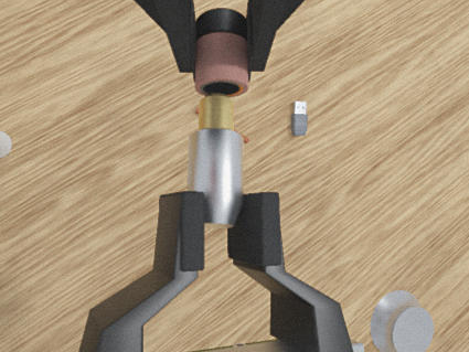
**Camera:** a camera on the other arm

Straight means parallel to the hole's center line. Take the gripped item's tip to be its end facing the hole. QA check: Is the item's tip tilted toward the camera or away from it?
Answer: The tip is tilted 6° away from the camera.
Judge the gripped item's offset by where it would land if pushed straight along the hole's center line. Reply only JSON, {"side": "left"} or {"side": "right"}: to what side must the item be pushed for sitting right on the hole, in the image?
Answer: {"side": "right"}
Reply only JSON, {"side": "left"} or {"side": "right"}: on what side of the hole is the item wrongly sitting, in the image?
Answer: {"side": "left"}
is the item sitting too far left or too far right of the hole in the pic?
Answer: too far left
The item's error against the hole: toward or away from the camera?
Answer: Away
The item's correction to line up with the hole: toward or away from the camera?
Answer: Toward
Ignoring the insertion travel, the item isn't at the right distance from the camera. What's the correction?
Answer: Bring it closer to the camera.
